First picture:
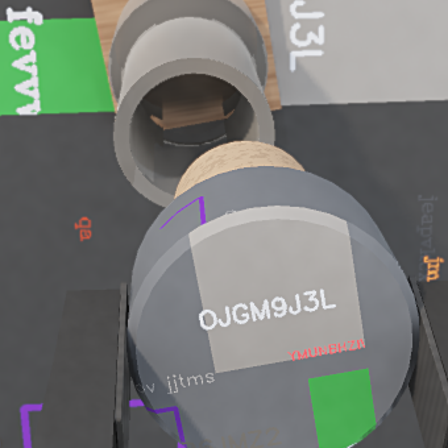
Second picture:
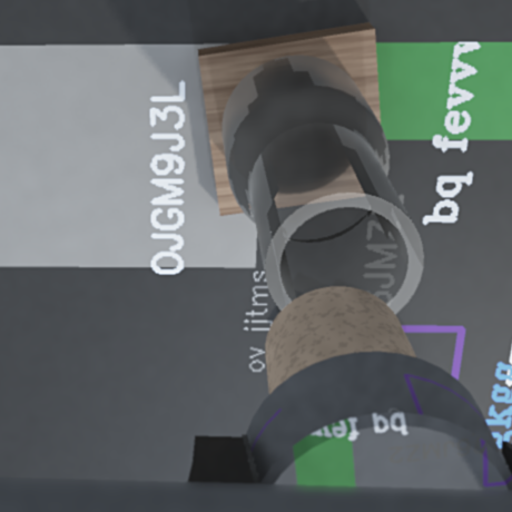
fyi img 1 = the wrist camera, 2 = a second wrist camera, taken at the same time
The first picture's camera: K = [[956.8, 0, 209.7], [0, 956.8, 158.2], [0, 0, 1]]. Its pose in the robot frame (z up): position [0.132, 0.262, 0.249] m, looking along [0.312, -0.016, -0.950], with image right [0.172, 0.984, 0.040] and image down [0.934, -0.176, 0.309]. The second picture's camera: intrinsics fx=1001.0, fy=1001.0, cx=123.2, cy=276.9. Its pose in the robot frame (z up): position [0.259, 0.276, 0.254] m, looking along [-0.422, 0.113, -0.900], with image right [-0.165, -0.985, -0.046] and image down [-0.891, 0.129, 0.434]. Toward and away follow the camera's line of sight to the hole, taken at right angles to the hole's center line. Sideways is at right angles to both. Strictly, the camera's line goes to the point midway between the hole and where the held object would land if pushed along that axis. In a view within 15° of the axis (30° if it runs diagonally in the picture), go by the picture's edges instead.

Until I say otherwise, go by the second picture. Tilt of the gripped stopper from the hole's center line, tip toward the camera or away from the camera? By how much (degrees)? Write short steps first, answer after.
If it were straight, the gripped stopper would be seen about 31° from end-on
It's seen about 32° from end-on
Its tail end leans 32 - 31 = 1° away from the camera, so its tip points toward the camera
So: Toward, 1°

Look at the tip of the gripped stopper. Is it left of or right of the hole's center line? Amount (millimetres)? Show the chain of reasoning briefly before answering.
Tip at (333, 347), hole at (343, 266)
Gap along the axis ≈ 31.7 mm
Pushed straight in, it lands at (308, 258)
Its miss has a component of 31.5 px left
Scale that way ≈ 5.73 px/mm
Offset = 31.5 / 5.73 = 5.5 mm
So: Left, 5.5 mm

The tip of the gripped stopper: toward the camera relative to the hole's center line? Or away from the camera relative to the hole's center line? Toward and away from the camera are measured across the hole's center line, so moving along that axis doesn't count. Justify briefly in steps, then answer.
The second picture: tip at (333, 347), hole at (343, 266)
The first picture: tip at (244, 209), hole at (194, 137)
Let g be the gap along the axis, d the offset away from the second picture's camera, and s the offset to the right in the second picture
s ≈ -5.5 mm
In the second picture it looks 10.9 mm out along the axis: 0.45 g + 0.89 d + 0.03 s = 10.9
In the first picture it looks 10.9 mm out along the axis: 0.29 g - 0.92 d + 0.28 s = 10.9
Solving: g = 31.6 mm, d = -3.6 mm
So: Toward
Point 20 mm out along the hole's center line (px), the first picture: (197, 174)
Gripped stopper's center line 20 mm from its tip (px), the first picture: (257, 266)
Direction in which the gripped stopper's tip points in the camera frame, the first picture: [-0.04, -0.30, 0.95]
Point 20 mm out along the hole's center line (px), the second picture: (362, 319)
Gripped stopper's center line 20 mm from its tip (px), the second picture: (355, 424)
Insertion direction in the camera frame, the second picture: [0.05, -0.43, 0.90]
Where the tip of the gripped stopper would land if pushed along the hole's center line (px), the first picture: (231, 143)
